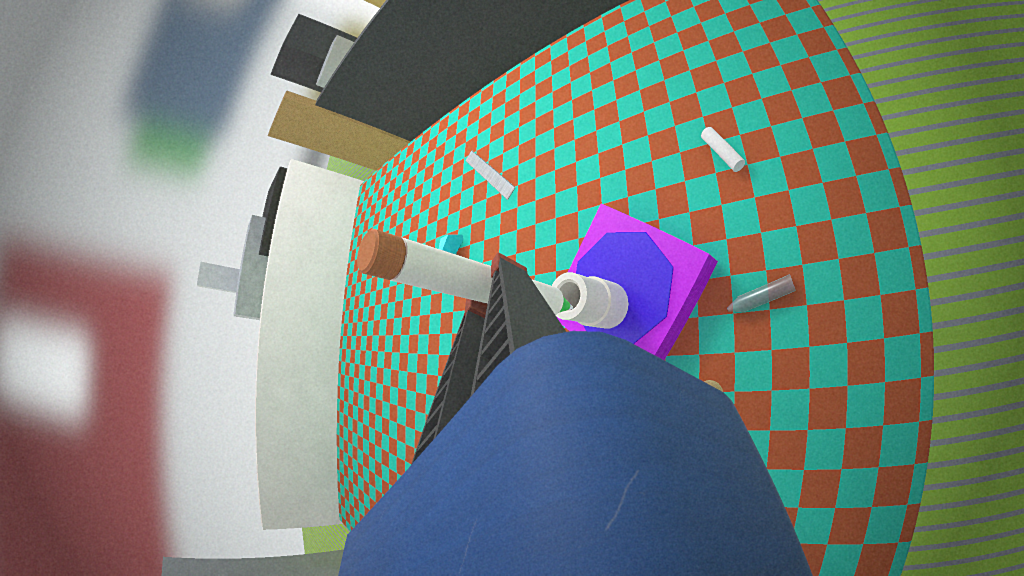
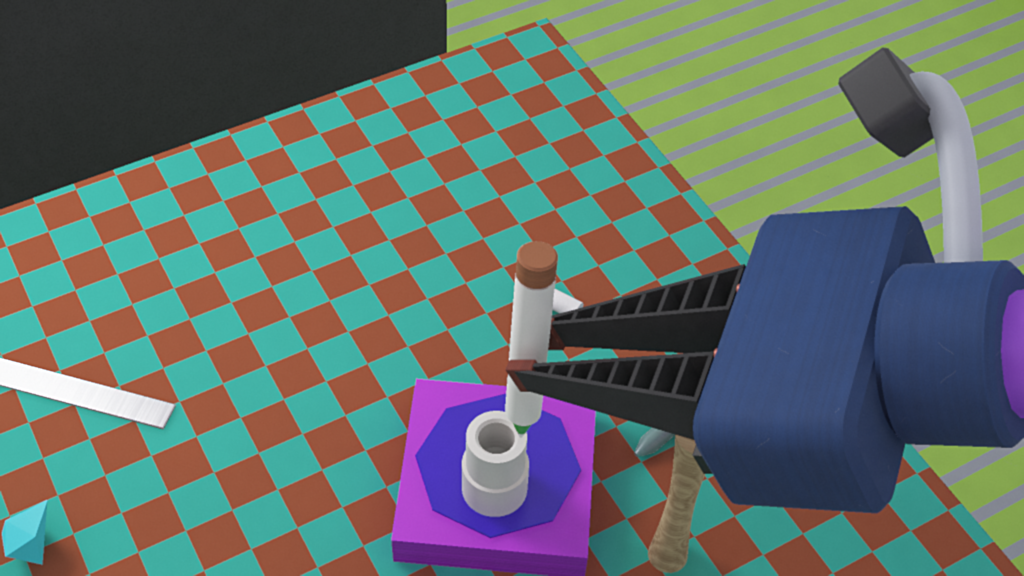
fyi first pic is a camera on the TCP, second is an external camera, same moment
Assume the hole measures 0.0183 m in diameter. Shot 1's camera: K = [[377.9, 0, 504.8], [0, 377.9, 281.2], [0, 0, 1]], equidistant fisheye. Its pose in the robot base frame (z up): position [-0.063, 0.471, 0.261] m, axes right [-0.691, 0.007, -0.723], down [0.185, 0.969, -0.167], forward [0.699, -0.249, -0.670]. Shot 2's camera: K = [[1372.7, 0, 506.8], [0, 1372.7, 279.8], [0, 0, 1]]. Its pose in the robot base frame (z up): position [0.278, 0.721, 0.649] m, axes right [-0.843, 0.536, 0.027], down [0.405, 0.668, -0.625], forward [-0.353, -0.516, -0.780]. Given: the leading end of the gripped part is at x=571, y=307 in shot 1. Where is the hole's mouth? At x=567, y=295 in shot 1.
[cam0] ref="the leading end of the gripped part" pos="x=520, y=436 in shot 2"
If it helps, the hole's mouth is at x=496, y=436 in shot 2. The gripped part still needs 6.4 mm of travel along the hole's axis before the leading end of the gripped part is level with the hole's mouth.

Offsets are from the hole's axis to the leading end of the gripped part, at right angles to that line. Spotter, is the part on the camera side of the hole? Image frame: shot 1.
Yes
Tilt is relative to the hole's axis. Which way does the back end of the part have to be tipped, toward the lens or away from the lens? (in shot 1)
Away from the lens
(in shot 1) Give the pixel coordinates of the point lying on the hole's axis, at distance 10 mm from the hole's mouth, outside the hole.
x=557, y=293
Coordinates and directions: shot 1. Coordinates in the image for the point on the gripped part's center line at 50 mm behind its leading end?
x=515, y=292
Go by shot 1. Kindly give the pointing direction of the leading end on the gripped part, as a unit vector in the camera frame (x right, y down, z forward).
[0.69, 0.21, 0.69]
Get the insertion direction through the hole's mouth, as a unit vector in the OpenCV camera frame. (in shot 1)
[0.72, 0.17, 0.67]
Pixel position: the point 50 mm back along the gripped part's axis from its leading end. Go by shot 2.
x=526, y=373
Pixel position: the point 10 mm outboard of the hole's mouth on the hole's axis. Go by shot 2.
x=497, y=425
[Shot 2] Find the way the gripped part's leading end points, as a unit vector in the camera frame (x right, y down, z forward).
[-0.05, 0.66, 0.75]
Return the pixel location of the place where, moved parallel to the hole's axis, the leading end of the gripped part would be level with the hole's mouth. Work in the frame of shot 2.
x=520, y=443
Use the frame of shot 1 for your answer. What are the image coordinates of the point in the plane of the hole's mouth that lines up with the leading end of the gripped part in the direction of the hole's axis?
x=578, y=308
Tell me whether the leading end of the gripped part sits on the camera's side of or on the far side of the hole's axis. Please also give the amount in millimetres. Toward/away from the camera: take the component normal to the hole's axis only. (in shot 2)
Camera's side, 3.2 mm
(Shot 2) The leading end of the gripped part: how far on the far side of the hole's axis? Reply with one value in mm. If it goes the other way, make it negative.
-3.2
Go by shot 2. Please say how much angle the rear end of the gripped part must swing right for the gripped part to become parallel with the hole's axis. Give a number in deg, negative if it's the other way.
-1
